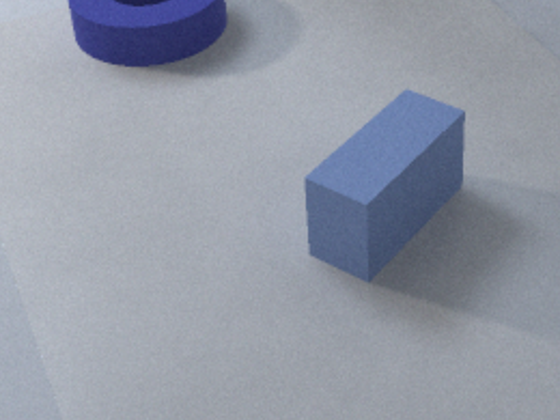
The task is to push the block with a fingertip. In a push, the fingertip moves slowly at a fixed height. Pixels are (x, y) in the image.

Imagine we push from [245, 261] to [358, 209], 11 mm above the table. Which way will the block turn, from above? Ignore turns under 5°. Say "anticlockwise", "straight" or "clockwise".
straight
